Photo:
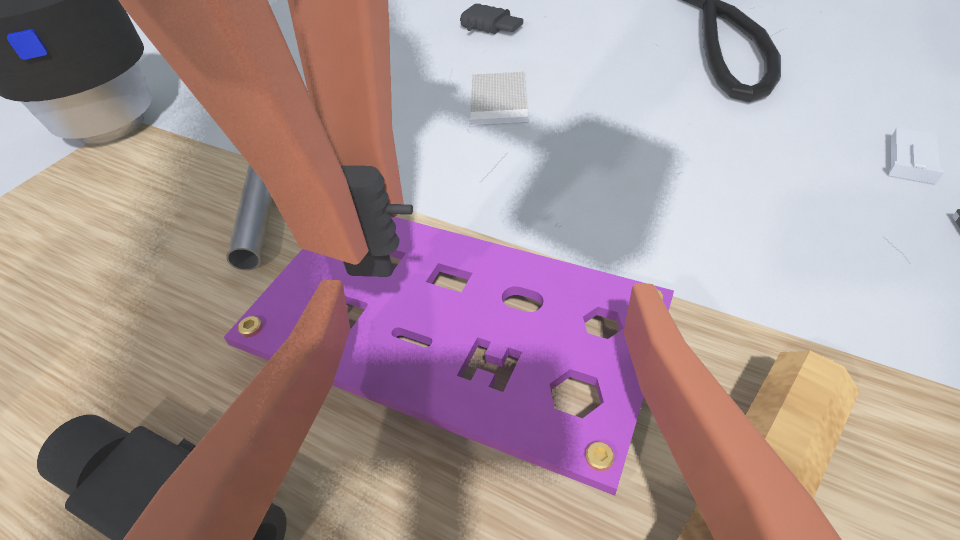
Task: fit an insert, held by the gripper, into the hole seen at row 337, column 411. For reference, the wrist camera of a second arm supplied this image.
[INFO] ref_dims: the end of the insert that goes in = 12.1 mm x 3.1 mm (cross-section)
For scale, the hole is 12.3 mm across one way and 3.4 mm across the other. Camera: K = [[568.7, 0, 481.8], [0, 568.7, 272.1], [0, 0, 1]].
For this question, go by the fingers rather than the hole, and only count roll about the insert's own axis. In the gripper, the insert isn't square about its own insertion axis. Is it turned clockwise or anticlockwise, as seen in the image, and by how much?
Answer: anticlockwise, 18°
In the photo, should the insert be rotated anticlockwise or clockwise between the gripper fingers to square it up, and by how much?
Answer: It should be rotated 18° clockwise between the fingers.
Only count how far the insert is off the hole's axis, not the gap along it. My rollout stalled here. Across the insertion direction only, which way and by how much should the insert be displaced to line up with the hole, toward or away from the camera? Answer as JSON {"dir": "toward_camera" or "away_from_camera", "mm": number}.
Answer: {"dir": "toward_camera", "mm": 7.4}
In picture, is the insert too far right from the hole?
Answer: No
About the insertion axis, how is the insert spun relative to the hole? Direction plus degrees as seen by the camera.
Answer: CCW 18°
